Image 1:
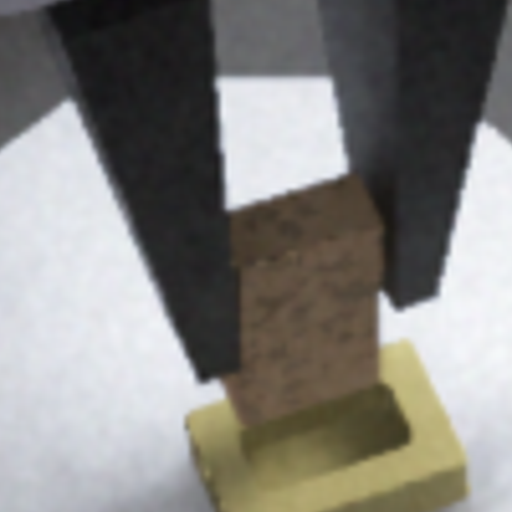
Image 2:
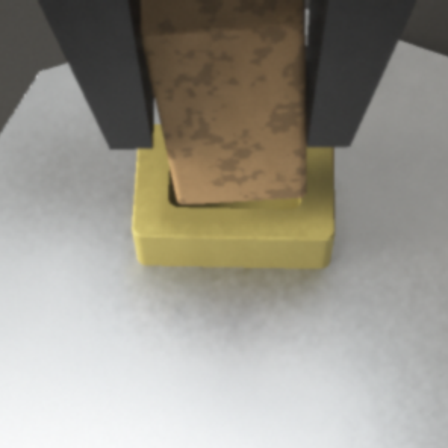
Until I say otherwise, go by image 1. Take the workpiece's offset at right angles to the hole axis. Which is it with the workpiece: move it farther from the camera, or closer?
Move it closer to the camera, 5.1 mm.
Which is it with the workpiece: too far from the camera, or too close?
Too far from the camera, 5.1 mm.
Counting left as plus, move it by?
-2.5 mm
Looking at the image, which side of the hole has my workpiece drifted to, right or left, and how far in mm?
Left, 2.5 mm
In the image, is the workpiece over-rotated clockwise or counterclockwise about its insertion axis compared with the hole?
counterclockwise
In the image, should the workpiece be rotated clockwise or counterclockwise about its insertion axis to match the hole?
clockwise
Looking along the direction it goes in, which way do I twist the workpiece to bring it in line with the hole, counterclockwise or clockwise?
Twist it 2° clockwise.
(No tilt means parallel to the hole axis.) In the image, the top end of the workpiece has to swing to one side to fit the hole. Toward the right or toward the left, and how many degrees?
Toward the left, 4°
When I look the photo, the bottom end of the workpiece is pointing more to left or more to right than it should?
left
